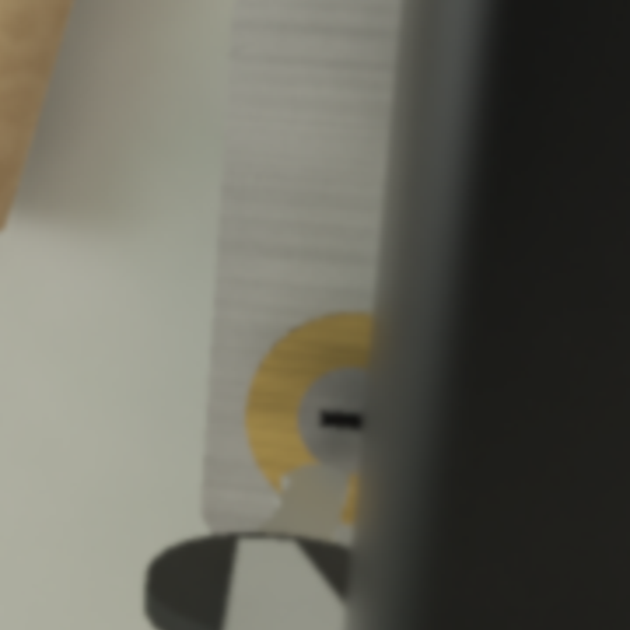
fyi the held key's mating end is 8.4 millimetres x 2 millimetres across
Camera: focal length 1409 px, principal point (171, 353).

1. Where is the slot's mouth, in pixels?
(353, 421)
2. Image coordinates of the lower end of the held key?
(317, 471)
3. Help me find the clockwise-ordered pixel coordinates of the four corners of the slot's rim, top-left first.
(320, 409), (387, 416), (386, 433), (319, 425)
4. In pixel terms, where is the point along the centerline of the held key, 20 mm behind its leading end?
(299, 525)
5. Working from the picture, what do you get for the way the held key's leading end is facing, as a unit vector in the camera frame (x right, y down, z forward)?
[0.20, -0.23, 0.95]
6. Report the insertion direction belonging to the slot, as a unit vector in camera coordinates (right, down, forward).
[0.20, -0.23, 0.95]
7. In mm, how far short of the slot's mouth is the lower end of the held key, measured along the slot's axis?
6 mm
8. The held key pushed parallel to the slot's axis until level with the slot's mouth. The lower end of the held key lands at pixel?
(321, 458)
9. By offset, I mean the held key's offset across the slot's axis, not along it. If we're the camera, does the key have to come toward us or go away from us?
toward us
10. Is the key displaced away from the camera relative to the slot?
Yes
